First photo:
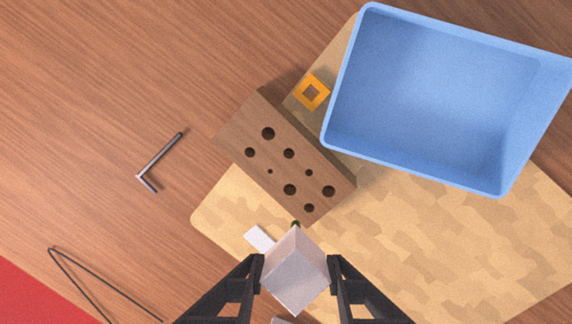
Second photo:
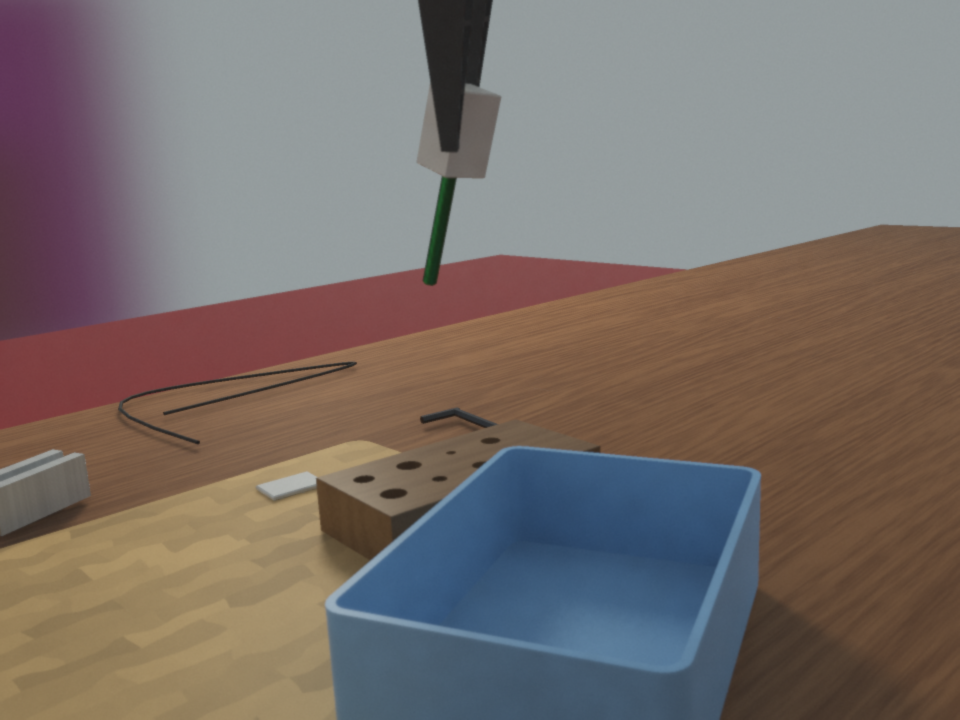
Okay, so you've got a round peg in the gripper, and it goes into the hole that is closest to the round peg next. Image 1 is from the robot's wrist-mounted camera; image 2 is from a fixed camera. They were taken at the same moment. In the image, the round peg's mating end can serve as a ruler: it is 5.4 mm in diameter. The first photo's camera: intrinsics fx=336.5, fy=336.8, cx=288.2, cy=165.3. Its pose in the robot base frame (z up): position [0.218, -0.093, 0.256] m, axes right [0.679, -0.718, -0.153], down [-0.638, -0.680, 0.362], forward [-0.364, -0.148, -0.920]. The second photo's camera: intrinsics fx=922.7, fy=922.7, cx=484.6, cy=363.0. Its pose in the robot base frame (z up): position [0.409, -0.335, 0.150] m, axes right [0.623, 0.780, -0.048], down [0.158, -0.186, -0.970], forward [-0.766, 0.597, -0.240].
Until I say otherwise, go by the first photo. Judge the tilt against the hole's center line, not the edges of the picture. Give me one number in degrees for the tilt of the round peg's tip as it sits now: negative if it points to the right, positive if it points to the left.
+4°
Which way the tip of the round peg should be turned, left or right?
It should be turned to the right.
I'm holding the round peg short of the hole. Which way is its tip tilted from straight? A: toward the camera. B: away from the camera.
B
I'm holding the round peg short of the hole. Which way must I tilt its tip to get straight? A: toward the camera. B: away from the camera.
A
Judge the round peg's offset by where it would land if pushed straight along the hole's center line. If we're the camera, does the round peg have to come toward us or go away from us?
away from us
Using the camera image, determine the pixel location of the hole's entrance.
[309, 172]
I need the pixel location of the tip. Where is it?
[295, 224]
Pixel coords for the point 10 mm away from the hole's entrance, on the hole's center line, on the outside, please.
[307, 177]
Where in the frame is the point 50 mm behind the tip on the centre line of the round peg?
[295, 259]
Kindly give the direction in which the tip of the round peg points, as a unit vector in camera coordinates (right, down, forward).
[0.02, -0.11, 0.99]
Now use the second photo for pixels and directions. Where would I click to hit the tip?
[429, 283]
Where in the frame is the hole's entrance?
[439, 478]
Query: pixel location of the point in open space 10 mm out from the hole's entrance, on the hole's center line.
[438, 454]
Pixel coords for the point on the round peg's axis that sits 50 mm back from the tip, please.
[454, 148]
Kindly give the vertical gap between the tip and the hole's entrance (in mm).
75.7 mm
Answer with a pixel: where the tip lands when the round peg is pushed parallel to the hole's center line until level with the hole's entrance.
[441, 478]
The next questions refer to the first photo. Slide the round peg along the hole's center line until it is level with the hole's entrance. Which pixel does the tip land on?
[309, 171]
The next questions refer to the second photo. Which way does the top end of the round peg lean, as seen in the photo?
Right
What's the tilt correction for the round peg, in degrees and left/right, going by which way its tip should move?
13° right
